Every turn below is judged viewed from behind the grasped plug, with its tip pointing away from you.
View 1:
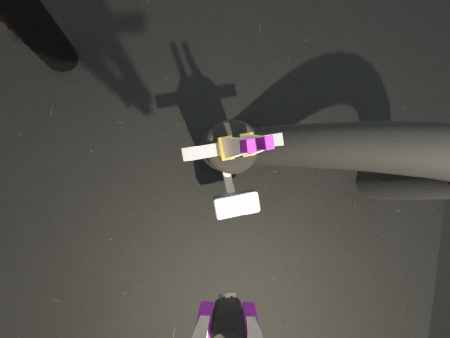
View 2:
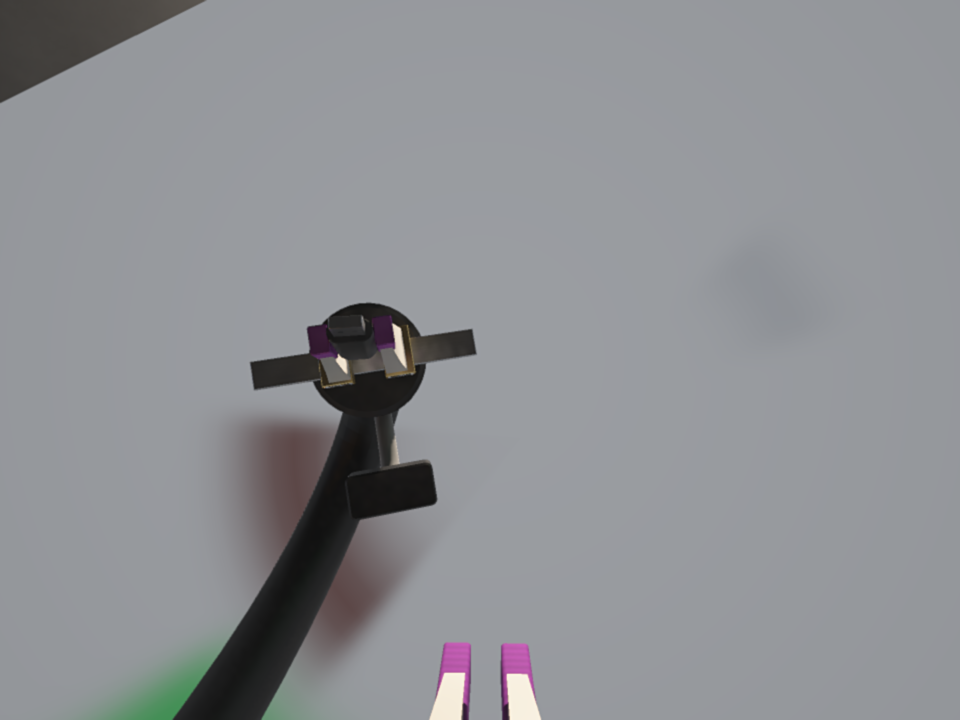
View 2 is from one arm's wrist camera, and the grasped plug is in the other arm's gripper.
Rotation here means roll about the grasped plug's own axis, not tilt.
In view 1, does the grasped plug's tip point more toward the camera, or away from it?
Away
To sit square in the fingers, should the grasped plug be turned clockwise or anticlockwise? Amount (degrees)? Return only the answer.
Clockwise, 5 degrees
